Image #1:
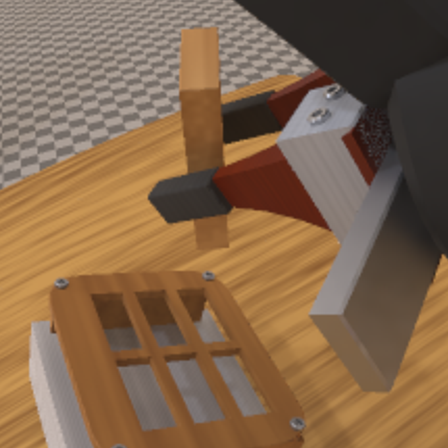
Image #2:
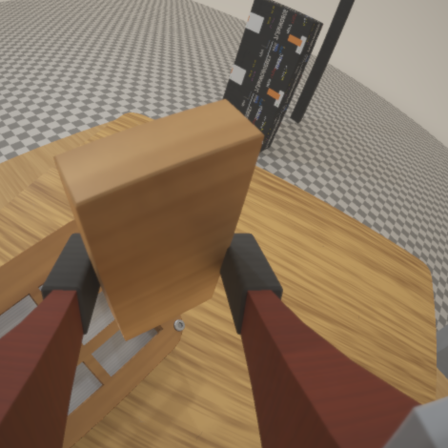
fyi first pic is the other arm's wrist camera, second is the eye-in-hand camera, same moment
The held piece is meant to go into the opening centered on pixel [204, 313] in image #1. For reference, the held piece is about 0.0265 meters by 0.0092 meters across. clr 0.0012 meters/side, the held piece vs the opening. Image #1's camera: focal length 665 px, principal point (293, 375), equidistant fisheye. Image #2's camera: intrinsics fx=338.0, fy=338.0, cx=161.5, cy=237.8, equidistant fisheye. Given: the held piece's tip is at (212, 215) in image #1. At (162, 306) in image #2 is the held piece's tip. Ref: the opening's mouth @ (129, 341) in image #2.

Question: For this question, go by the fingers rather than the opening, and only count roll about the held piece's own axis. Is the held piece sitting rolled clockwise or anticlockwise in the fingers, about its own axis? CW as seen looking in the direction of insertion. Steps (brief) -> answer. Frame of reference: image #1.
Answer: Across its tip, its midline runs from (196, 216) to (227, 214)
Square in the fingers, that would run from (198, 211) to (225, 220)
So it's rolled about 28° anticlockwise
Answer: Anticlockwise
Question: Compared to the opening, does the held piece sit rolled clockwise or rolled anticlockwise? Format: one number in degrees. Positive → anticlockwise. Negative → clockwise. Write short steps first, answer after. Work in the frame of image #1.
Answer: Across its tip, its midline runs from (196, 216) to (227, 214)
Matched to the opening, that would run from (197, 220) to (226, 211)
So it's rolled about 18° clockwise
Answer: -18
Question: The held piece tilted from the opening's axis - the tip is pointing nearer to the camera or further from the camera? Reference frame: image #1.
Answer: Further
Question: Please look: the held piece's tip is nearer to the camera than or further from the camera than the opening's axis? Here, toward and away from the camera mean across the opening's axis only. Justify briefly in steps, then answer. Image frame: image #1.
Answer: Image #1: tip at (212, 215), opening at (204, 313)
Image #2: tip at (162, 306), opening at (129, 341)
Let g be the gap along the axis, d the offset away from image #1's camera, and s the offset to the right in image #1
s ≈ -6.0 mm
In image #1 it looks 29.4 mm out along the axis: 0.81 g + 0.59 d + 0.01 s = 29.4
In image #2 it looks 11.7 mm out along the axis: 0.35 g + 0.93 d - 0.11 s = 11.7
Solving: g = 38.2 mm, d = -2.5 mm
Answer: Nearer
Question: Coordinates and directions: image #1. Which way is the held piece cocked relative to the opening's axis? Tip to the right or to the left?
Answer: Right
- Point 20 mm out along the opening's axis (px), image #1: (218, 265)
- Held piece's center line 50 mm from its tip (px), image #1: (201, 85)
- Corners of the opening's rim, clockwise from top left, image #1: (175, 289), (205, 287), (236, 340), (204, 342)
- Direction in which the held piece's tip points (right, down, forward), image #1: [-0.04, 0.46, 0.89]
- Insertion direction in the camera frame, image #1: [-0.29, 0.72, 0.63]
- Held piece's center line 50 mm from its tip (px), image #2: (161, 186)
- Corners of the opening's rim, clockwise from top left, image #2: (91, 354), (145, 306), (163, 329), (112, 377)
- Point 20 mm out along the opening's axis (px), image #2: (149, 334)
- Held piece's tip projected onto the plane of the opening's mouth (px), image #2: (118, 327)
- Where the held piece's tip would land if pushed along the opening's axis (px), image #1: (186, 314)
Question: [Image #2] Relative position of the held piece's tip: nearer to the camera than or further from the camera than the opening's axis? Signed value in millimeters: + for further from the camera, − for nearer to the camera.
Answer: -1.6
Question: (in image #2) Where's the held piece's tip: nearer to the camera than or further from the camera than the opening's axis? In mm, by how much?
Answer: Nearer, 1.6 mm
